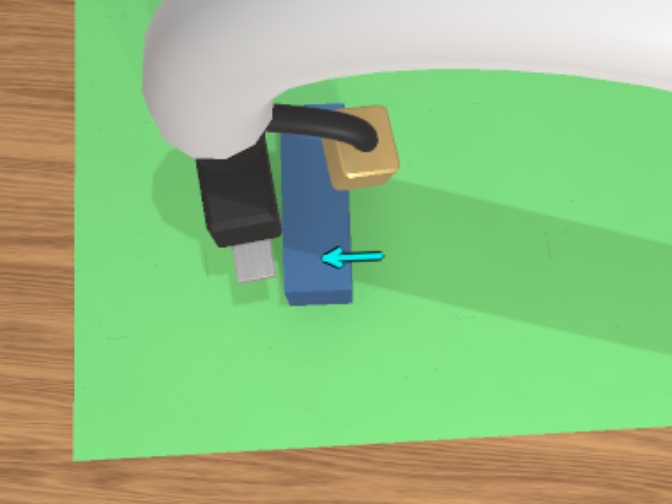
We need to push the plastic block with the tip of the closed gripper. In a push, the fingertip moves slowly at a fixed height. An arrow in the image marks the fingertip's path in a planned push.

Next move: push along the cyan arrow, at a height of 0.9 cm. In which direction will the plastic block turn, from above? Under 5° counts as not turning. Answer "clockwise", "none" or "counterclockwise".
clockwise
